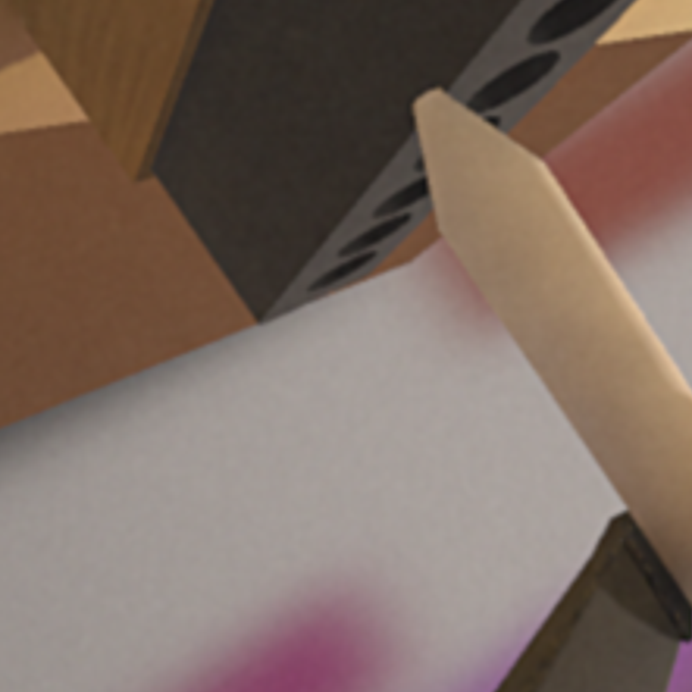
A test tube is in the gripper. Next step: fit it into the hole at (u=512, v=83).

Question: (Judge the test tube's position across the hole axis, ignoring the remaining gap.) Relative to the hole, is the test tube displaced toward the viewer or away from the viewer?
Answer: Toward the viewer

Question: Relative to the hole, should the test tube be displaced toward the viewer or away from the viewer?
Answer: Away from the viewer

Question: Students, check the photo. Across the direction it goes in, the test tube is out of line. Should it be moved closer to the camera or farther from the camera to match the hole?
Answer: Farther

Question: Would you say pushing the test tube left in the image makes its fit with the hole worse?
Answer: Yes

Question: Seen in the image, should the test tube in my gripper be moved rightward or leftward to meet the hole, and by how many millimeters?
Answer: Rightward, 14.7 mm

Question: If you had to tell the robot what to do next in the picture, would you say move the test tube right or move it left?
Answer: I'd say move it right.
